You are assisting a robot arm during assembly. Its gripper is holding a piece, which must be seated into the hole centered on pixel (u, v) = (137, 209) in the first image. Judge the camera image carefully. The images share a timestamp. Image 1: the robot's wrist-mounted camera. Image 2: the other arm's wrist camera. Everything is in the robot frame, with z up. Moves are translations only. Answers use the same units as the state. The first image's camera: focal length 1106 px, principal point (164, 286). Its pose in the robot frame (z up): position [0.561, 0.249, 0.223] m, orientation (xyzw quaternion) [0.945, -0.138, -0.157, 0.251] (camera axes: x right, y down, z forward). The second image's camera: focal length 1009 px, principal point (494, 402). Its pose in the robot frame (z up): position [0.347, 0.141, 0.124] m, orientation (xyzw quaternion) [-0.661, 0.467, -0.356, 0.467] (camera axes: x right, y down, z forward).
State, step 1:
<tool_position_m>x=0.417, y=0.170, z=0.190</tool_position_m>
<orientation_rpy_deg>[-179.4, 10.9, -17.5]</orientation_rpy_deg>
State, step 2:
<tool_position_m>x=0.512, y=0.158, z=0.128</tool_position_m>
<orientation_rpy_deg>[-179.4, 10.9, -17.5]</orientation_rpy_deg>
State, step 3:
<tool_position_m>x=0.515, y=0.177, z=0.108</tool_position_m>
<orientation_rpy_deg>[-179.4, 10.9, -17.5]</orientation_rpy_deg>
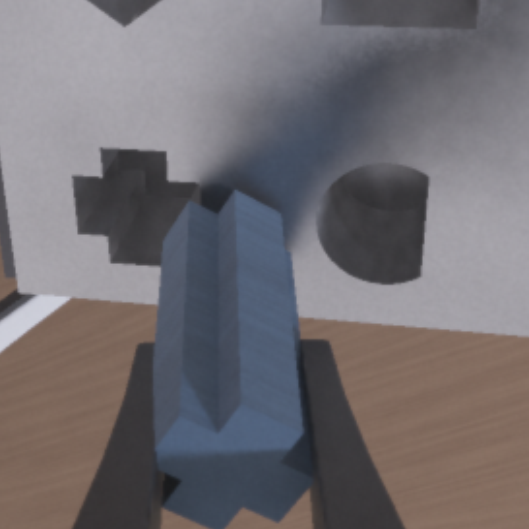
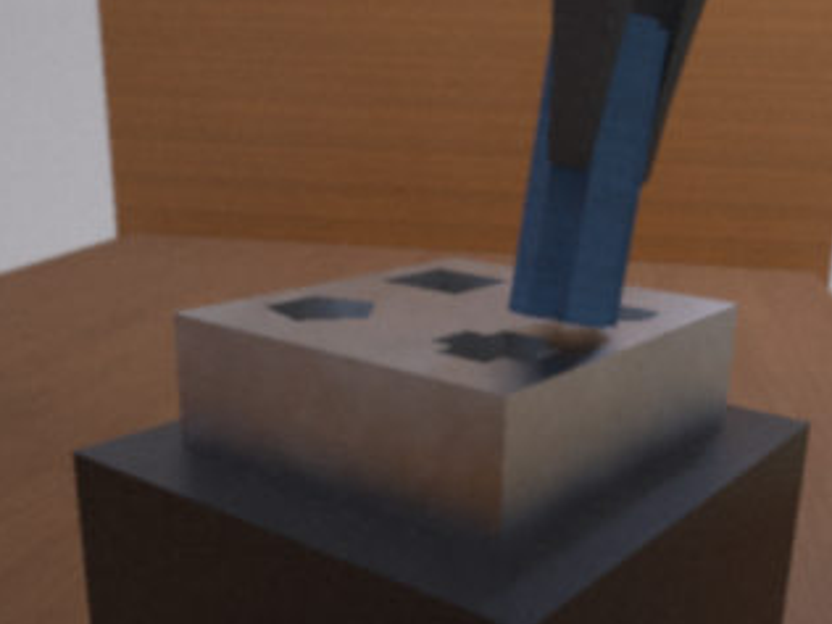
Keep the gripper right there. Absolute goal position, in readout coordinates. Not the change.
x=0.515, y=0.177, z=0.108
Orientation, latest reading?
[-179.4, 10.9, -17.5]
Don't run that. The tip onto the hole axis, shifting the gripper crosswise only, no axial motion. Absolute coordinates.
x=0.503, y=0.185, z=0.108
